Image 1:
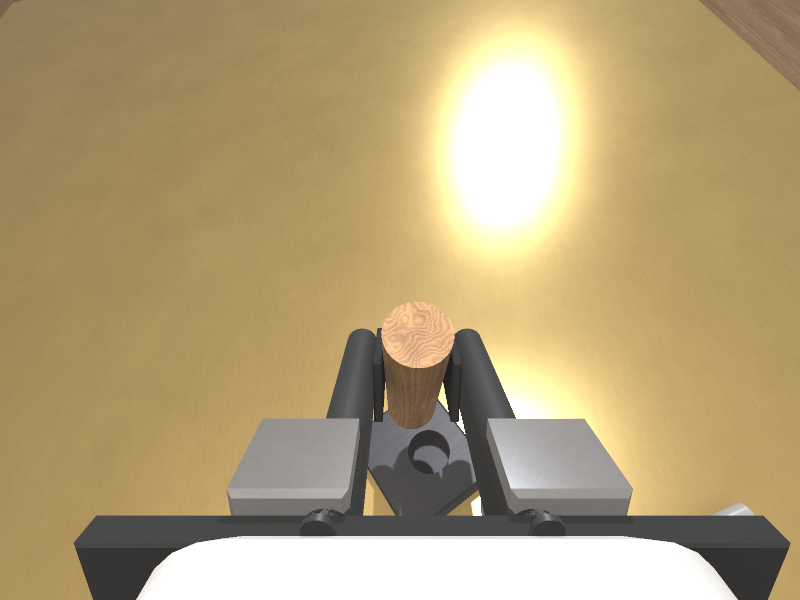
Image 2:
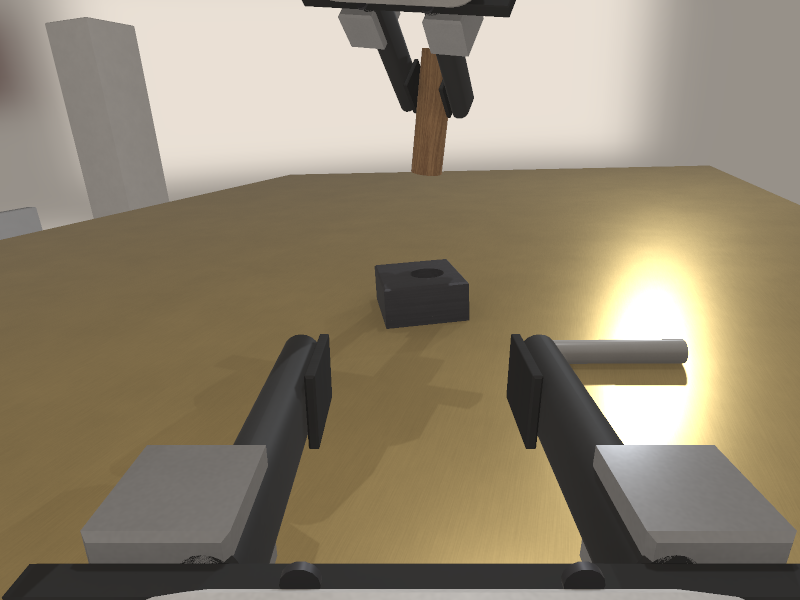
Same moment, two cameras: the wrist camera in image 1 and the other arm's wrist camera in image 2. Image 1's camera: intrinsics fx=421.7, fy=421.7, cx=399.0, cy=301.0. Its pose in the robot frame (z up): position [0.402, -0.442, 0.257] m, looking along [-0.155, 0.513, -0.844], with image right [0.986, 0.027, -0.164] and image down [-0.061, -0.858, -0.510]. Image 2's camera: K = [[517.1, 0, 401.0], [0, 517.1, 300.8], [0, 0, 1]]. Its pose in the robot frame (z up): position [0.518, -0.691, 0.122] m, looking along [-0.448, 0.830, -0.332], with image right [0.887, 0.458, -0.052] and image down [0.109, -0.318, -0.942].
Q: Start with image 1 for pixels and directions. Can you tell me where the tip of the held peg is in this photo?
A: [411, 405]
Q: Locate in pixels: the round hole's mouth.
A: [428, 451]
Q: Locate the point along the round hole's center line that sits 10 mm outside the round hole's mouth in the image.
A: [426, 447]
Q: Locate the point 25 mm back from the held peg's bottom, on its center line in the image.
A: [413, 386]
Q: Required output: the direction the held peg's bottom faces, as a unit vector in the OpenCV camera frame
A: [0.00, 0.49, 0.87]
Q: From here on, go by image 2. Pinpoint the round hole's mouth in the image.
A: [426, 273]
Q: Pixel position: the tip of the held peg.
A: [426, 172]
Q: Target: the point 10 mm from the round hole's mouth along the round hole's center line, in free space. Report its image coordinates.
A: [426, 258]
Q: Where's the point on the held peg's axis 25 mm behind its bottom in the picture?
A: [430, 131]
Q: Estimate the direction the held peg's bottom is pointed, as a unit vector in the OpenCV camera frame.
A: [-0.08, 0.90, 0.43]
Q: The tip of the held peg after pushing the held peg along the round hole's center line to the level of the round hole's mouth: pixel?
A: [429, 271]
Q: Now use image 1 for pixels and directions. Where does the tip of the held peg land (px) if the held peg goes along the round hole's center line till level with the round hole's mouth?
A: [428, 441]
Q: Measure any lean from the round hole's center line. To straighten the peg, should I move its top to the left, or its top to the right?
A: Top to the left
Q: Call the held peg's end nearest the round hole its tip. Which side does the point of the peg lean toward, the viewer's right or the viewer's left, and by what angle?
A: The viewer's left, 9.5°
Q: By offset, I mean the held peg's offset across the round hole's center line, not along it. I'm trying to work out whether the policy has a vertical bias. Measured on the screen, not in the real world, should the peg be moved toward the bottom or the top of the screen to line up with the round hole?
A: Bottom
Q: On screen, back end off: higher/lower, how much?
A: Lower, 2.1°
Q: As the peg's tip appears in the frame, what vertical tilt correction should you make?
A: Tip tilted down
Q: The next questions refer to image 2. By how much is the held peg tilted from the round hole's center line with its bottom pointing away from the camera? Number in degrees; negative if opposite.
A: 5.7
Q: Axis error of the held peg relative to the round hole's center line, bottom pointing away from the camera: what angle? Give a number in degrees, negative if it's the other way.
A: 5.7
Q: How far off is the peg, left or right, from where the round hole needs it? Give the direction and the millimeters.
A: 2.0 mm right
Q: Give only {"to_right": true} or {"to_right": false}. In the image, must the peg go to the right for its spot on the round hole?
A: {"to_right": false}
